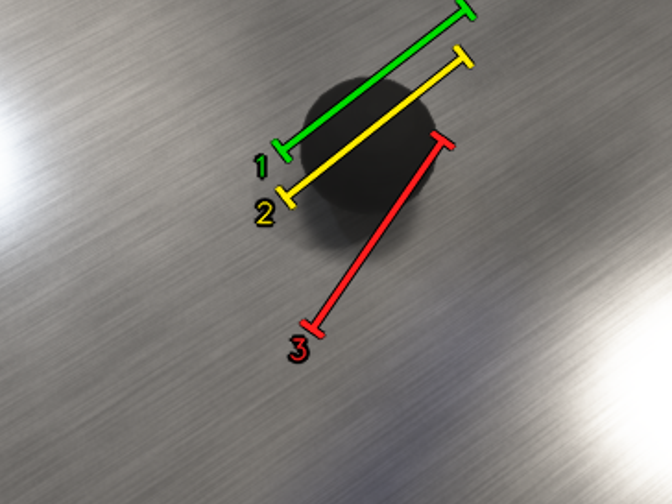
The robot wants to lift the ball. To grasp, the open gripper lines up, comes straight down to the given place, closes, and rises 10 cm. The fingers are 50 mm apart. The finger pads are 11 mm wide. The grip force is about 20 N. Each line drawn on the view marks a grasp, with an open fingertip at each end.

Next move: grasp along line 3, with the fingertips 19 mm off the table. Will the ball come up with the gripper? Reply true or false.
false
